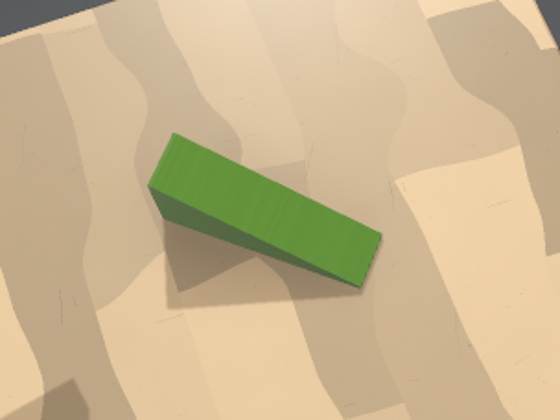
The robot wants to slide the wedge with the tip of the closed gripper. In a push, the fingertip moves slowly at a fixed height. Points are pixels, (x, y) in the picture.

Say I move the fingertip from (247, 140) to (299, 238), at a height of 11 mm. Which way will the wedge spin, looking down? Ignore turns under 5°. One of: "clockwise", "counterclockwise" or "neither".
clockwise

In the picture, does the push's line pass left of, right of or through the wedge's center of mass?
Right of it

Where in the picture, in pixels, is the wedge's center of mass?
(240, 206)

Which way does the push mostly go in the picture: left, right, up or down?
down
